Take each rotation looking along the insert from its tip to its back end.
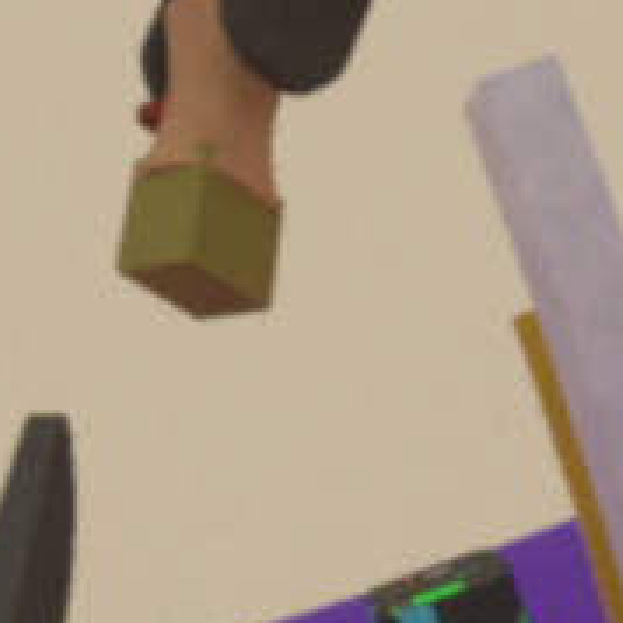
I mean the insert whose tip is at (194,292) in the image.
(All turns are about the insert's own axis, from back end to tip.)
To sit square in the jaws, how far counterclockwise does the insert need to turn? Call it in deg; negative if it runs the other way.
17
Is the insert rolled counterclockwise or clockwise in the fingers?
clockwise
